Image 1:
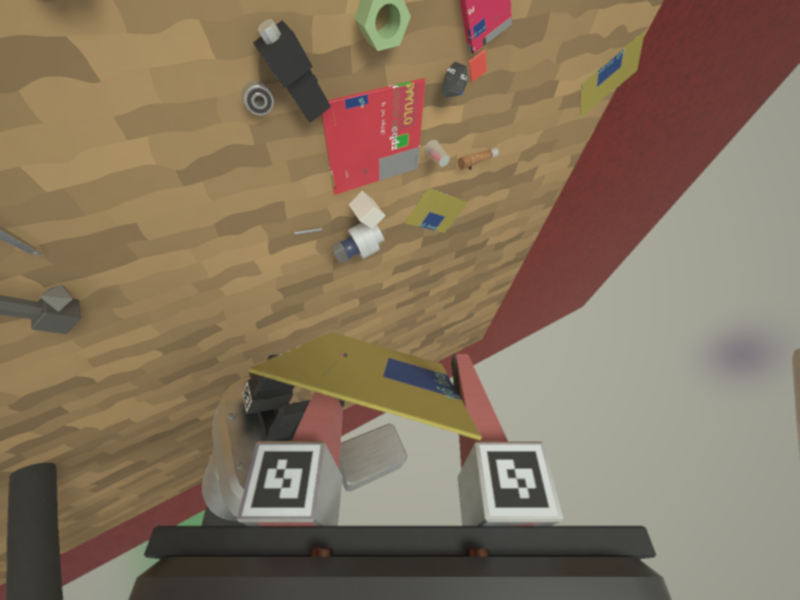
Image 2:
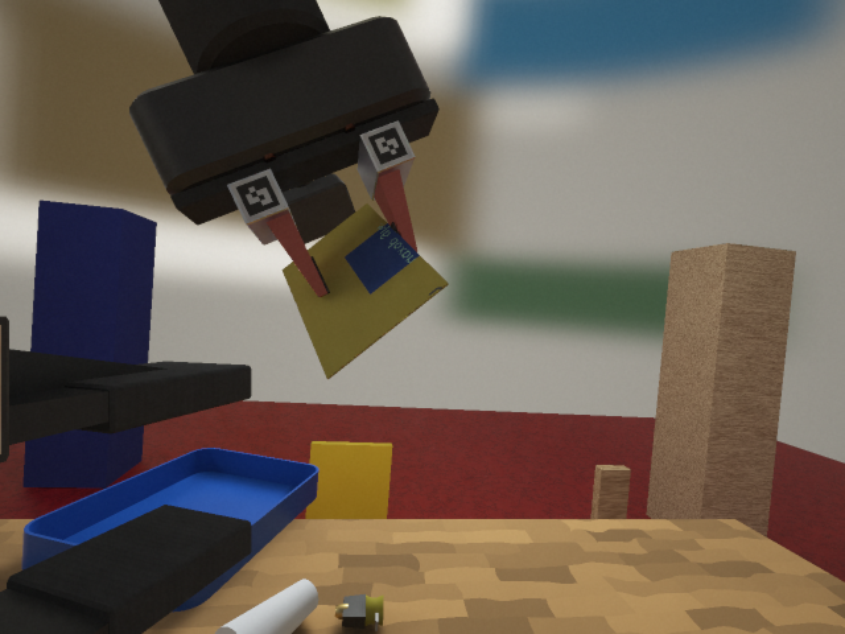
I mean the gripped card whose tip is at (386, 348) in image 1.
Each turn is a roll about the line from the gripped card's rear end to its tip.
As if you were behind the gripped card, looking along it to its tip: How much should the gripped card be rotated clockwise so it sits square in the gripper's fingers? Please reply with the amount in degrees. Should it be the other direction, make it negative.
-16

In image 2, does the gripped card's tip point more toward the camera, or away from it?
Toward

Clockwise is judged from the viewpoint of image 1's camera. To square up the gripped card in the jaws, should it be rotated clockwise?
No

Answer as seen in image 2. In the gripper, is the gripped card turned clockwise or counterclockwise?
Counterclockwise
